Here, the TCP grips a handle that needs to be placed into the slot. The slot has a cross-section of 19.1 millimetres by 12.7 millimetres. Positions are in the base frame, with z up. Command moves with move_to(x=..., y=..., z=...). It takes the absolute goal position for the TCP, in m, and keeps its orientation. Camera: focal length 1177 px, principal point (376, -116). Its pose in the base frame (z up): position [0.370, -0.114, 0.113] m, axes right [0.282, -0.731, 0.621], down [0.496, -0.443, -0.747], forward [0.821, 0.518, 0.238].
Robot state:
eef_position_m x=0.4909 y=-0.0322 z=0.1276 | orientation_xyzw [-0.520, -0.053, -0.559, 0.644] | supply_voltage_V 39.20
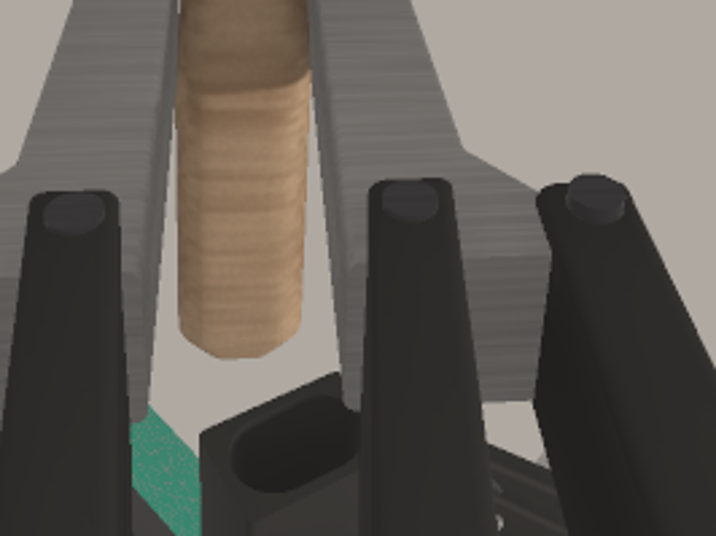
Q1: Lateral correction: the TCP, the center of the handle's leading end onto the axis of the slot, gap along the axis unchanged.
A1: move_to(x=0.4892, y=-0.0437, z=0.1285)
